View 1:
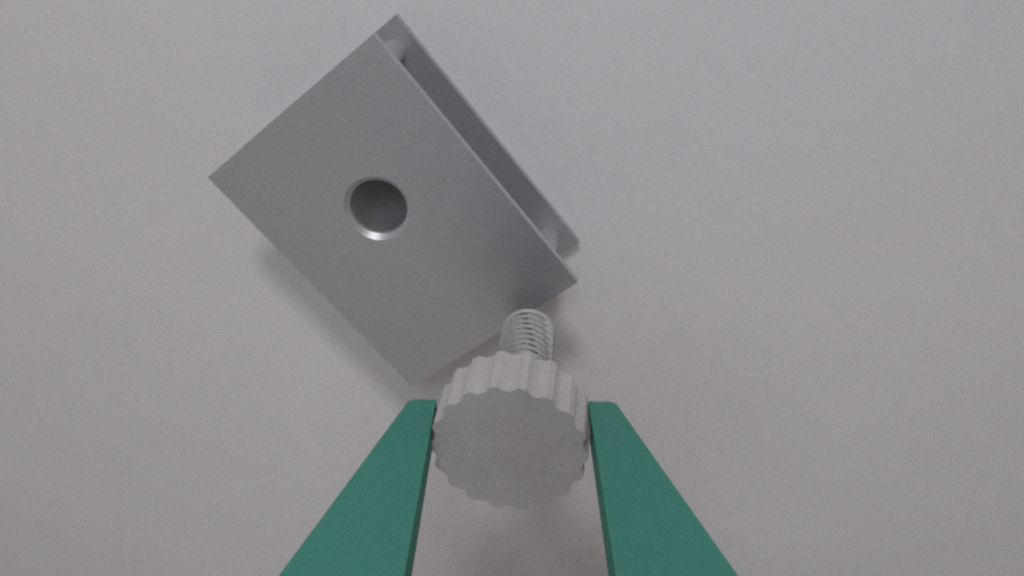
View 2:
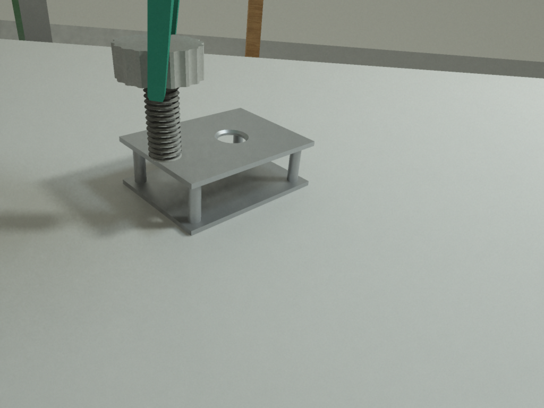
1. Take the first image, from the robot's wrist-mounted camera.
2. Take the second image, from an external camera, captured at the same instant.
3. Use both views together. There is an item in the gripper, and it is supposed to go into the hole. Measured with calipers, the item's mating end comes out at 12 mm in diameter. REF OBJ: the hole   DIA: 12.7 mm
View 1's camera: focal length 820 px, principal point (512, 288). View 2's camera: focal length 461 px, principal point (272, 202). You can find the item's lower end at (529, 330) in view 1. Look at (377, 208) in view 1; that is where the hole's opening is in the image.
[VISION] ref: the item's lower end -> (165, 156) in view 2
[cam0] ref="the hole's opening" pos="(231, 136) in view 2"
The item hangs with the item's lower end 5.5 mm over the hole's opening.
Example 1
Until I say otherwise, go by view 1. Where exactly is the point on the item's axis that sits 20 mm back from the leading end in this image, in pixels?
(519, 385)
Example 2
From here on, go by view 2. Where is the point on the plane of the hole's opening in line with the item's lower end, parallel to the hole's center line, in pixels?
(165, 169)
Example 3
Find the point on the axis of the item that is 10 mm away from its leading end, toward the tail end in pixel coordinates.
(163, 130)
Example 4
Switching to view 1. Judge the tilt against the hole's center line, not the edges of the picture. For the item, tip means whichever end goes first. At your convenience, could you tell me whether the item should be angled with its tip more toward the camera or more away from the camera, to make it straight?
Away
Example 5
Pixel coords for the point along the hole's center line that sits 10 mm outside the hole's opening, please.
(366, 228)
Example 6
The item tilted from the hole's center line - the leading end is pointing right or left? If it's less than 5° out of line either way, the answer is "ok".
ok
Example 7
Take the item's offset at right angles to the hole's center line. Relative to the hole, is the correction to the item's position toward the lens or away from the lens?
Toward the lens
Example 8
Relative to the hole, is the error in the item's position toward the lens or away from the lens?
Away from the lens
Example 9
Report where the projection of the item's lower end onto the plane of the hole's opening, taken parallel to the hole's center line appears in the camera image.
(530, 317)
